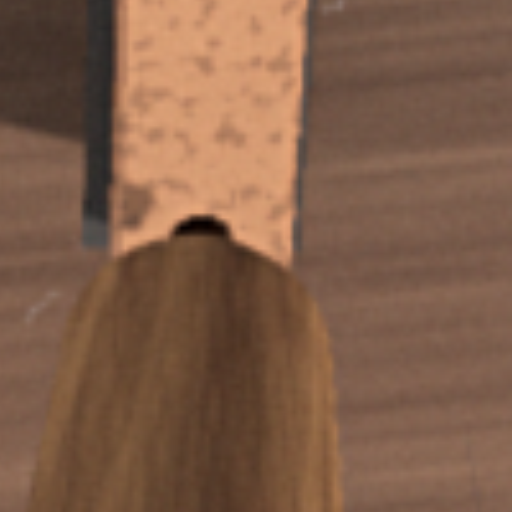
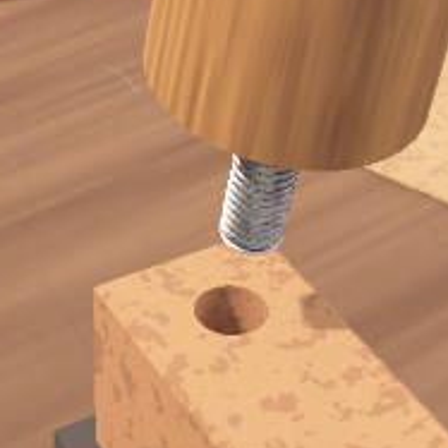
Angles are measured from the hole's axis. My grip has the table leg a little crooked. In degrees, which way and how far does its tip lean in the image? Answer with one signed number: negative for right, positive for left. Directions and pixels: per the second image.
8.0°
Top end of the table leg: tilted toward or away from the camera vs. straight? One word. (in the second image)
toward
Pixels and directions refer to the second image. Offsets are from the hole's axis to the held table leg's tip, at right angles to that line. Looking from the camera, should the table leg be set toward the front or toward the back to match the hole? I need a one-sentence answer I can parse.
It should be set toward the back.
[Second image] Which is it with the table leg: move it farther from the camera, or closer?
Move it farther from the camera, 1 mm.
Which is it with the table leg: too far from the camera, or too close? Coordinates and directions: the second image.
Too close to the camera, 1 mm.
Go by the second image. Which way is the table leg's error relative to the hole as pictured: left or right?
Right
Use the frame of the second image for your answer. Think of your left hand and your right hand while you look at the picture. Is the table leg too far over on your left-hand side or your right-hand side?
It's too far over on the right-hand side.
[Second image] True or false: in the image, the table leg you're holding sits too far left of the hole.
False
